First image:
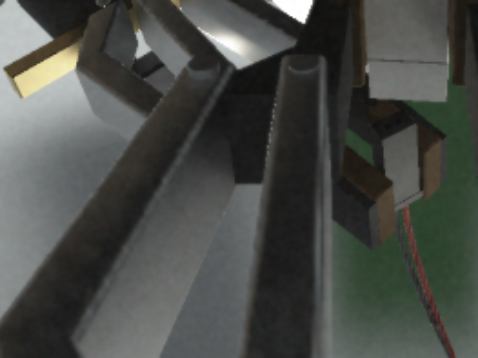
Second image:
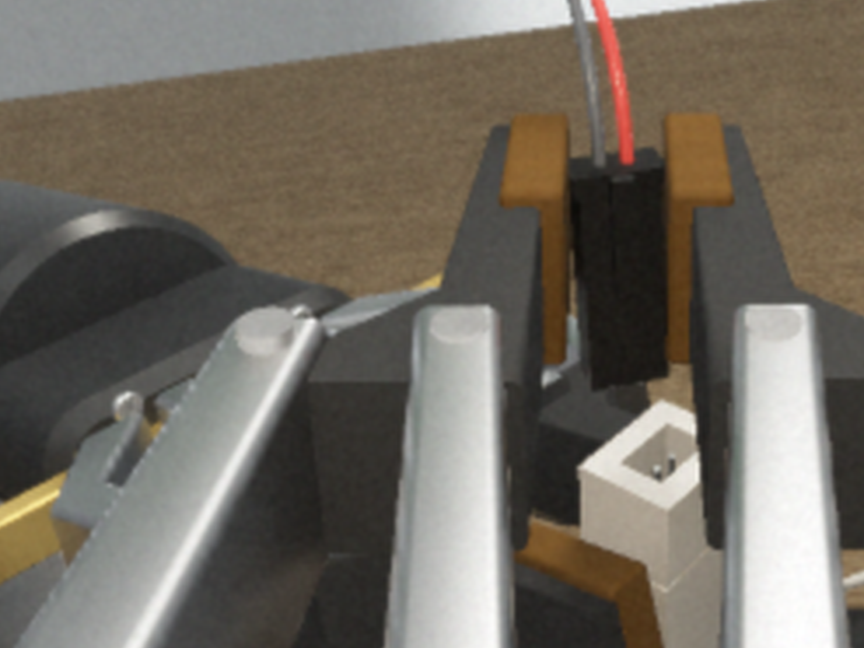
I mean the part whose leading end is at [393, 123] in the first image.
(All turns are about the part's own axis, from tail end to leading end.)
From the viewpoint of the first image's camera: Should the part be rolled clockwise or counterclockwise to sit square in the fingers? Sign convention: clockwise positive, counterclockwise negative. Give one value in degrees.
-15

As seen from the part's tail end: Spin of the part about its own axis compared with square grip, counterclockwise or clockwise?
Counterclockwise
